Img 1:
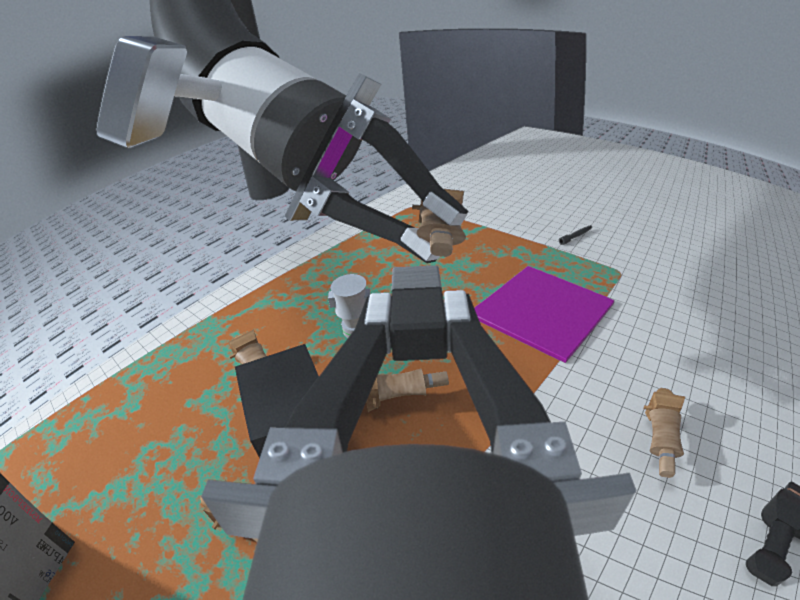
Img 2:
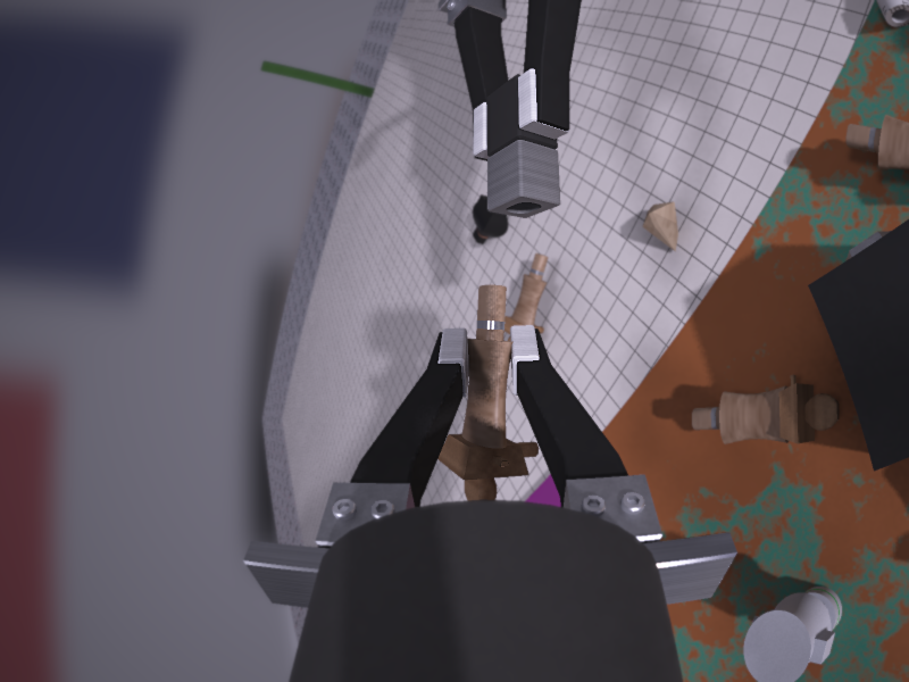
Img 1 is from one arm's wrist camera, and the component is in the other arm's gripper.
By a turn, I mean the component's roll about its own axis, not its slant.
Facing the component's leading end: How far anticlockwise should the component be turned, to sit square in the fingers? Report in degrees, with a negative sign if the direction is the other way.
-26

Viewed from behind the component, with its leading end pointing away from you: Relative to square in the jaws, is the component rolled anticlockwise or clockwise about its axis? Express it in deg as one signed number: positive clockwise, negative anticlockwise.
26

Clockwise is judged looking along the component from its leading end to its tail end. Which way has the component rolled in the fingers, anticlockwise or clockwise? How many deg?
anticlockwise, 26°
